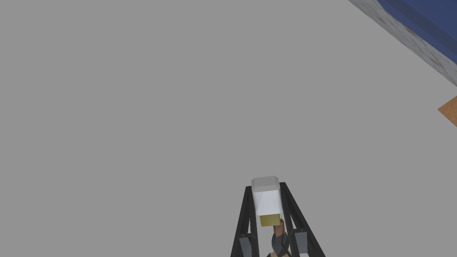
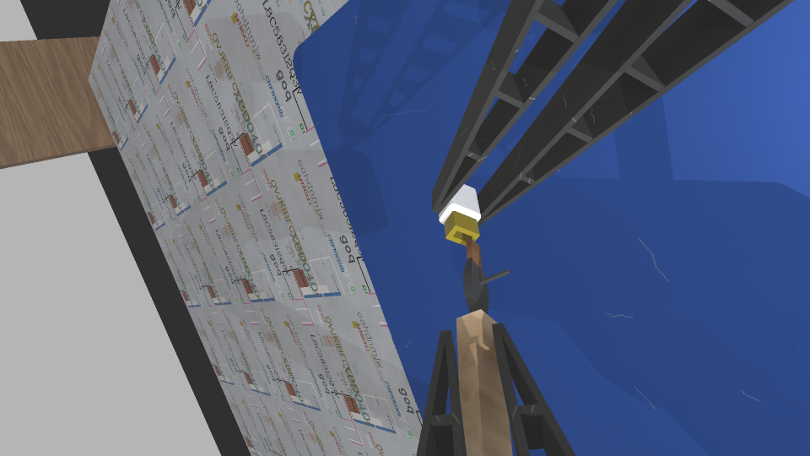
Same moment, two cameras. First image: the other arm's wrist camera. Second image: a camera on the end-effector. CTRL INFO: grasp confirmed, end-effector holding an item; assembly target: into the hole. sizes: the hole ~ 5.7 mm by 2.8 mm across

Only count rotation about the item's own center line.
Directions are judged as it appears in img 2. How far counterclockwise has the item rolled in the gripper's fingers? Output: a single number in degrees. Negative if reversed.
+29
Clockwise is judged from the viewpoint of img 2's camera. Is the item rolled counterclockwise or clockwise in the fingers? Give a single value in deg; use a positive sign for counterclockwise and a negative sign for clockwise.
+29
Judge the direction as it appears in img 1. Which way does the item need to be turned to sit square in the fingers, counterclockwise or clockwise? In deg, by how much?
counterclockwise, 29°
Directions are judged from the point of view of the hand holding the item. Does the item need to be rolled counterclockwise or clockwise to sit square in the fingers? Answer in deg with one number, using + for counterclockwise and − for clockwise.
-29
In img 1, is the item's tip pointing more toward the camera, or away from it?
toward
